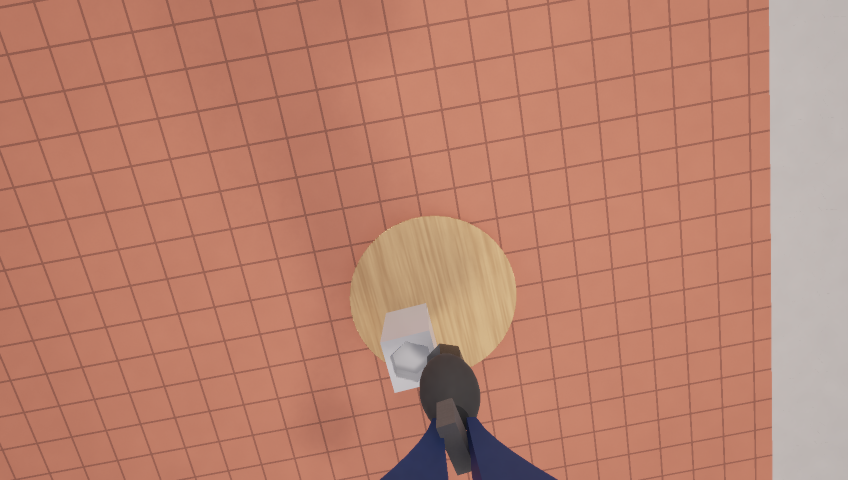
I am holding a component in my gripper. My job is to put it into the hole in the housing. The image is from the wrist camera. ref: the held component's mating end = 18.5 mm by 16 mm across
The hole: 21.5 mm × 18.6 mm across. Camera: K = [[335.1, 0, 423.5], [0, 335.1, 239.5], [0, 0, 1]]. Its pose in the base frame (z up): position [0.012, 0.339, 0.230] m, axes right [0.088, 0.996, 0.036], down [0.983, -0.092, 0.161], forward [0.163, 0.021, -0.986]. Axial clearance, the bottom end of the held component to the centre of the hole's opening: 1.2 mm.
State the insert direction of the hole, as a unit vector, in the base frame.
[0.00, 0.00, -1.00]
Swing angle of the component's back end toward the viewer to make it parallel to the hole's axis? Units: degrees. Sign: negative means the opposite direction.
6
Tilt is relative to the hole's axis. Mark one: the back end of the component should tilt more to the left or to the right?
right
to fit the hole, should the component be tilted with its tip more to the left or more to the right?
left
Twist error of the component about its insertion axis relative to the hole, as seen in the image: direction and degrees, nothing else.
counterclockwise 7°
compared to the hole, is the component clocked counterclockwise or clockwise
counterclockwise
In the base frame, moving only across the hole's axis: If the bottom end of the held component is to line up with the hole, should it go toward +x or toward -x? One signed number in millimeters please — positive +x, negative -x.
0.8
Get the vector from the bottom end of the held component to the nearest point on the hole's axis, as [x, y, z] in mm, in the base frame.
[0.8, -16.5, 0.0]
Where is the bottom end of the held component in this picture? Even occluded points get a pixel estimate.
(445, 358)
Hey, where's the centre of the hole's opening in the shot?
(411, 362)
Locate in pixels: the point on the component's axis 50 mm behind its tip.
(456, 447)
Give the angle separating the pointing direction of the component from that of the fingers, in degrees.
0°
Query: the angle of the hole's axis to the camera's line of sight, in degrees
29°
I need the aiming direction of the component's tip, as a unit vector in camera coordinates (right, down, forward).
[-0.01, -0.26, 0.97]
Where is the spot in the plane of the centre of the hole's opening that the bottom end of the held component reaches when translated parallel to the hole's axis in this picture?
(445, 357)
